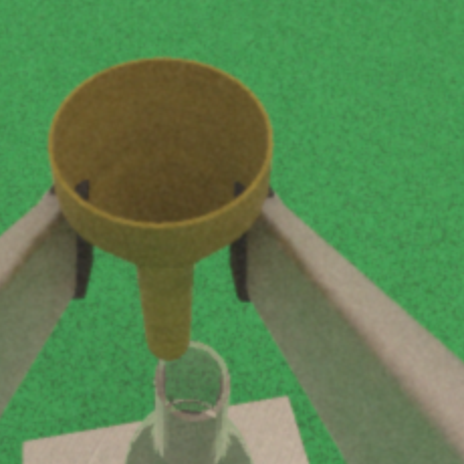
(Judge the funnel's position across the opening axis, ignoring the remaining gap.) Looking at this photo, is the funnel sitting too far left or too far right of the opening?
It's sitting too far left.

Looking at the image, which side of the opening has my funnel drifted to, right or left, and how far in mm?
Left, 6.4 mm

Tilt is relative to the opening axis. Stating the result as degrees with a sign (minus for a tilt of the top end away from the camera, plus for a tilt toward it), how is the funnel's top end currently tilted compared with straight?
+2°

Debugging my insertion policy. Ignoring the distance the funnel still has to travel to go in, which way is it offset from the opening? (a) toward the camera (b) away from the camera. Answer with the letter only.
b
